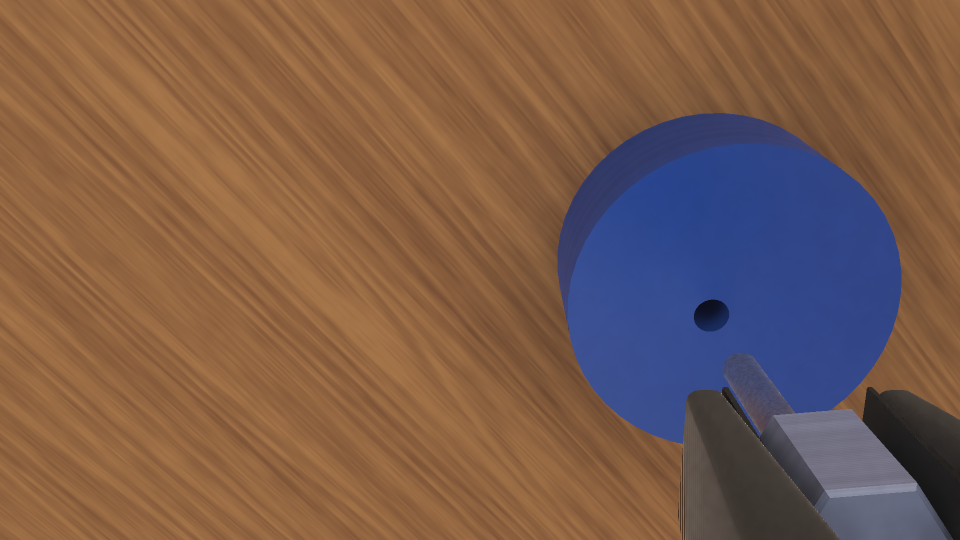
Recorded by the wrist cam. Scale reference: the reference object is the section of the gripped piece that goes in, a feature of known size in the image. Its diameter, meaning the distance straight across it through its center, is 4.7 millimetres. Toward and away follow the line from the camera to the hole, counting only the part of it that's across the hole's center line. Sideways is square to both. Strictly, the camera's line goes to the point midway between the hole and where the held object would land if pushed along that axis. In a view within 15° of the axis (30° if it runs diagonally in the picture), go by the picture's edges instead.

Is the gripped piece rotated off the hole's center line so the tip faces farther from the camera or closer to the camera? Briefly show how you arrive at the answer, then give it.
If it were straight, the gripped piece would be seen about 32° from end-on
It's seen about 28° from end-on
Its tail end leans 32 - 28 = 4° closer to the camera, so its tip points farther from the camera
So: farther

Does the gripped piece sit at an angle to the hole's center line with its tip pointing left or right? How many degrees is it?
3 deg left

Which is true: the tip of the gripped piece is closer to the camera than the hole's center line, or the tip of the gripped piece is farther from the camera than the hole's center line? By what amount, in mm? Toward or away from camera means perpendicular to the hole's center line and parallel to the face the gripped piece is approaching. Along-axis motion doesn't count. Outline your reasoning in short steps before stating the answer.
Tip at (740, 368), hole at (711, 315)
Gap along the axis ≈ 11.3 mm
Pushed straight in, it lands at (719, 332)
Its miss has a component of 18.3 px farther from the camera
Scale that way ≈ 6.14 px/mm
Offset = 18.3 / 6.14 = 3.0 mm
So: 3.0 mm farther

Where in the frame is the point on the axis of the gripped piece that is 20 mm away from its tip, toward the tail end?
(788, 439)

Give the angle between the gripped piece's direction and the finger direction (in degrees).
0

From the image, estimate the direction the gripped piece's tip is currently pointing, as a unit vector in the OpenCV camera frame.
[0.00, -0.29, 0.96]
